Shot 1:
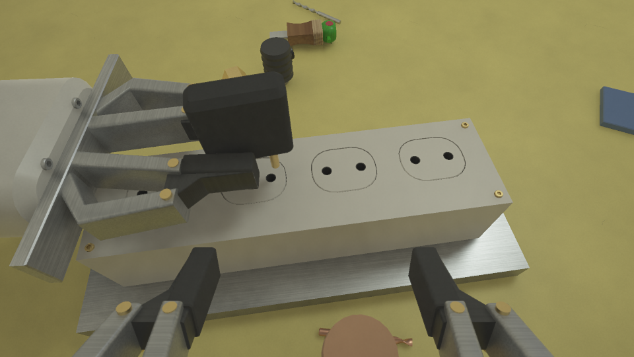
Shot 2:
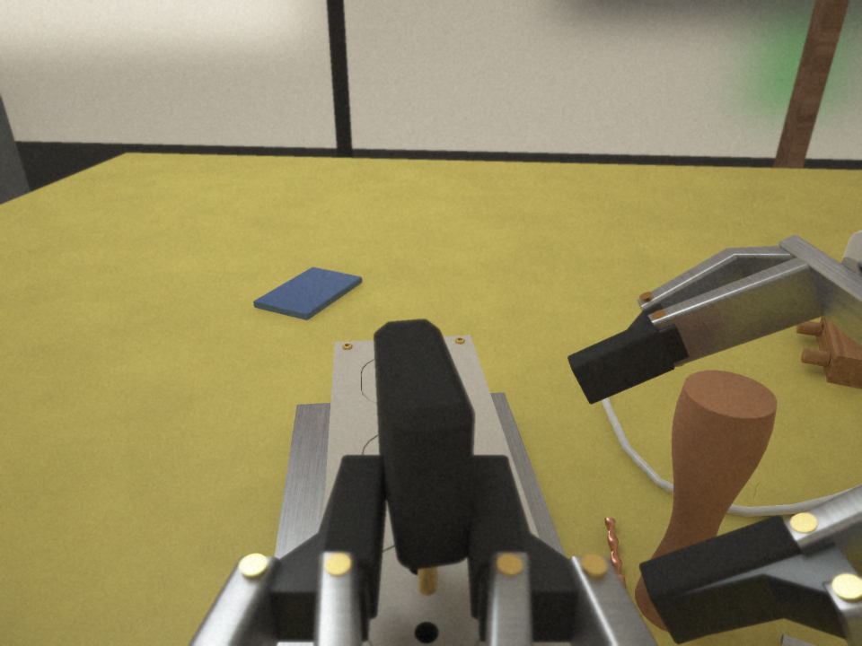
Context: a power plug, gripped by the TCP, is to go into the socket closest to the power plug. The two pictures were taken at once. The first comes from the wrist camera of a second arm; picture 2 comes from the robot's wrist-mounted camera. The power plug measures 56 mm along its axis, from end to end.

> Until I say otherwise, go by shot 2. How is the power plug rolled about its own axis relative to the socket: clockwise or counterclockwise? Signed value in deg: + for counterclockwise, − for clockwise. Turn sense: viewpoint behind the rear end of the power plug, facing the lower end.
4
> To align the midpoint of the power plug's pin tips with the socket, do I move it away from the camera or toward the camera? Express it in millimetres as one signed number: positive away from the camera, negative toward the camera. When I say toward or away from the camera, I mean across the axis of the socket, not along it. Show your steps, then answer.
Shot 2: lower end at x=420, y=556, socket at x=422, y=597
Shot 1: lower end at x=257, y=168, socket at x=253, y=179
Let g be the gap along the axis, d the offset away from shot 2's camera, and s the offset to the right in shot 2
s ≈ -0.4 mm
In shot 2 it looks 9.1 mm out along the axis: 0.63 g + 0.78 d = 9.1
In shot 1 it looks 4.8 mm out along the axis: 0.57 g - 0.26 d - 0.78 s = 4.8
Solving: g = 9.6 mm, d = 3.9 mm
Final answer: -3.9
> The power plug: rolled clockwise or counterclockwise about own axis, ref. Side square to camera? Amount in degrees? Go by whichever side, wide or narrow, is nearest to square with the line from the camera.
9° counterclockwise
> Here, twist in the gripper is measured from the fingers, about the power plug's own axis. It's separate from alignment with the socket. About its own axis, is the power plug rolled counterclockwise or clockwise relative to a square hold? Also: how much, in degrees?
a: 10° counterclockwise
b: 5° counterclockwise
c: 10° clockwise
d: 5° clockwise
a
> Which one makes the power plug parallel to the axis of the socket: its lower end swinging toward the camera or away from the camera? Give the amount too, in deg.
0°
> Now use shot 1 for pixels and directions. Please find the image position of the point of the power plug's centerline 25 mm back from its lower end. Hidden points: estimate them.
x=248, y=138
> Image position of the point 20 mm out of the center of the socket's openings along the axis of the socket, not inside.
x=246, y=158
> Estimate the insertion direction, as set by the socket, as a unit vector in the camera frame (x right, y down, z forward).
[0.02, 0.54, 0.84]
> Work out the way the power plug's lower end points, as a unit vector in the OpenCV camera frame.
[0.02, 0.54, 0.84]
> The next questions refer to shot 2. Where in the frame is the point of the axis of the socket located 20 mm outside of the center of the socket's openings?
x=422, y=538
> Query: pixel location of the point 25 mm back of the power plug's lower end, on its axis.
x=420, y=477
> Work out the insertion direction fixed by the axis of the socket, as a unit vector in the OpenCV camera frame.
[0.00, 0.88, 0.47]
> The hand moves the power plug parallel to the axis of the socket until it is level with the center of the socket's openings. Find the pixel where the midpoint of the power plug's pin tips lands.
x=421, y=584
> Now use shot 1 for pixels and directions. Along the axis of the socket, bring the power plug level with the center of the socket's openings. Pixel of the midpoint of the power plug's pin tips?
x=260, y=179
